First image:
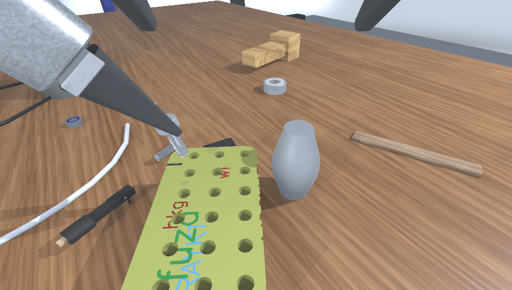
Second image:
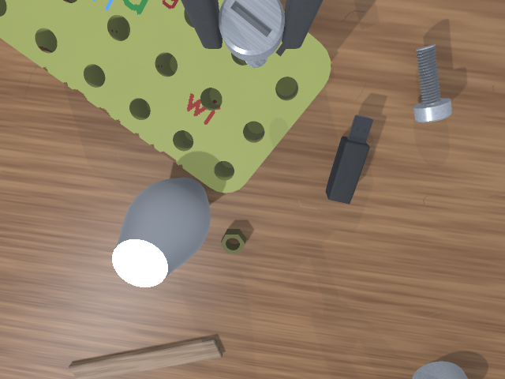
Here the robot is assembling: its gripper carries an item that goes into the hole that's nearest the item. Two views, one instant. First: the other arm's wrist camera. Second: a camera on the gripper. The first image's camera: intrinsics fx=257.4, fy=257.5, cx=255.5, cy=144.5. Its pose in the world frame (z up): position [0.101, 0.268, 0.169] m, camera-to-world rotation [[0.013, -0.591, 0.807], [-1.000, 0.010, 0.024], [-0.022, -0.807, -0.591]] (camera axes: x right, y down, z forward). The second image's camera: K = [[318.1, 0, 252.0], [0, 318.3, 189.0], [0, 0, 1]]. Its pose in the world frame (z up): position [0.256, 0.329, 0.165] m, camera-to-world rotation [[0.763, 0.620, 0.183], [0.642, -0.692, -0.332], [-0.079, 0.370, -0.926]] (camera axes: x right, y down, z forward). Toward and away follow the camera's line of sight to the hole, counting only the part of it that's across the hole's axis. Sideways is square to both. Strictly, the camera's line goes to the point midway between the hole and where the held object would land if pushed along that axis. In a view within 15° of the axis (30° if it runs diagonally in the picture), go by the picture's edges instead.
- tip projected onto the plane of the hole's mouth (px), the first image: [187, 168]
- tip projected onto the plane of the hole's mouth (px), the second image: [258, 56]
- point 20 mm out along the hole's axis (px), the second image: [235, 51]
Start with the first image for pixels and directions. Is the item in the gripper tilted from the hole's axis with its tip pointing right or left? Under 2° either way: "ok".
right
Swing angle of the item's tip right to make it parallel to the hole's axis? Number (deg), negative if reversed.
-13
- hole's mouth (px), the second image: [242, 52]
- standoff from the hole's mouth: 14.3 mm
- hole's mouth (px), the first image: [189, 172]
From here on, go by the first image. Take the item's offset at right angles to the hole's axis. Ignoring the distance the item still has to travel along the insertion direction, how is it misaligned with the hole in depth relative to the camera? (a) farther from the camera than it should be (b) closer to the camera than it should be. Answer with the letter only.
a
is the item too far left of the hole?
yes
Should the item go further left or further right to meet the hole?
right
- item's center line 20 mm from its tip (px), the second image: [253, 35]
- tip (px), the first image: [183, 153]
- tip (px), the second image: [255, 55]
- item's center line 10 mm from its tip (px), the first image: [178, 143]
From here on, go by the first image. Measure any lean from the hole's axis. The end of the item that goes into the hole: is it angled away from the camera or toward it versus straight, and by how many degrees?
Away from the camera, 2°
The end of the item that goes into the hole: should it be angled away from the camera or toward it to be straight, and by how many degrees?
Toward the camera, 2°
